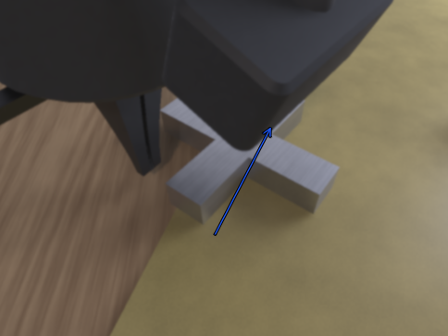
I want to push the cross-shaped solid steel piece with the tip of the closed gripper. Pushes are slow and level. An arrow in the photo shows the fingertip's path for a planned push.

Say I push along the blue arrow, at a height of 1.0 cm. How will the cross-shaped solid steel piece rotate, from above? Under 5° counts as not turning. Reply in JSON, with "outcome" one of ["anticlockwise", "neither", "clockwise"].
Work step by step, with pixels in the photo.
The push goes from [215, 234] to [270, 128].
In the photo, it goes mostly up.
The center of mass is at [243, 147].
The push's line passes right of the center of mass.
Pushing up, right of the center of mass, turns it counterclockwise.
Answer: {"outcome": "anticlockwise"}
